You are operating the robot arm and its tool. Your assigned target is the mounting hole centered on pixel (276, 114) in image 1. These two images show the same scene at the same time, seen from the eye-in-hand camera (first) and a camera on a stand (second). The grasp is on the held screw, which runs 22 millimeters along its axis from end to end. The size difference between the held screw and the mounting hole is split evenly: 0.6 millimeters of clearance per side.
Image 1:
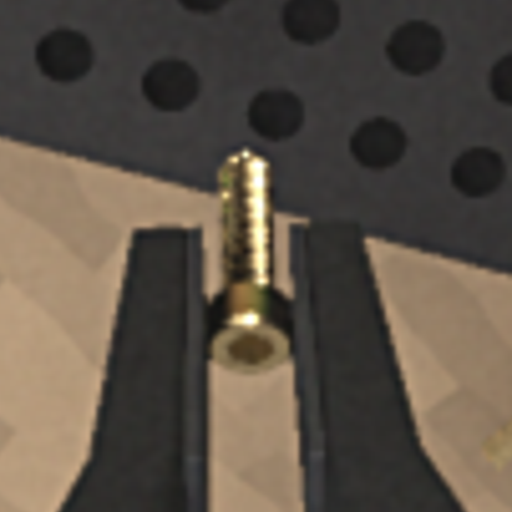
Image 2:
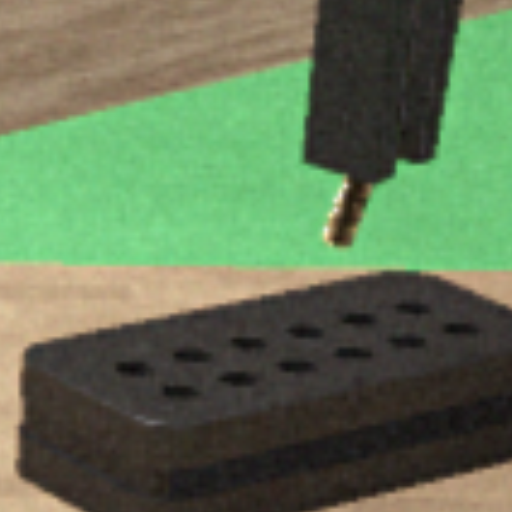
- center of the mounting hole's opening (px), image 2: (353, 354)
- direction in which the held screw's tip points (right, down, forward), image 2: [-0.30, 0.84, 0.45]
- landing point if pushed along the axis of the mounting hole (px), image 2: (327, 355)
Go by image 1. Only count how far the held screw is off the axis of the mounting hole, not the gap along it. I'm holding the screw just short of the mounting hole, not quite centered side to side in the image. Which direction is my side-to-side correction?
Rightward.
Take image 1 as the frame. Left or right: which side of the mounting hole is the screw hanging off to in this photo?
left
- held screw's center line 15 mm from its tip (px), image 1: (248, 287)
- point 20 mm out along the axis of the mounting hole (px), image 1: (283, 199)
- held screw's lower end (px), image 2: (336, 241)
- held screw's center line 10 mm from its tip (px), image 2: (357, 187)
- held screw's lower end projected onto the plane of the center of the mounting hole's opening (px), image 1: (242, 93)
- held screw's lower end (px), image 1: (245, 172)
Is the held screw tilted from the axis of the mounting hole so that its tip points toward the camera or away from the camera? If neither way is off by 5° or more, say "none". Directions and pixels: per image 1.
toward
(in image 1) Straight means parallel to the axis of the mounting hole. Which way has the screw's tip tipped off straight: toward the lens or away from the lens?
Toward the lens, by 17.0°.
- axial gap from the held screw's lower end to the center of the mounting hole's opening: 0.0192 m
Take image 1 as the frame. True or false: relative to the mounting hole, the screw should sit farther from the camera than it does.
True
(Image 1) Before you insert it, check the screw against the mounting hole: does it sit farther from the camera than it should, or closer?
Closer
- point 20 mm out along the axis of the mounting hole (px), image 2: (363, 234)
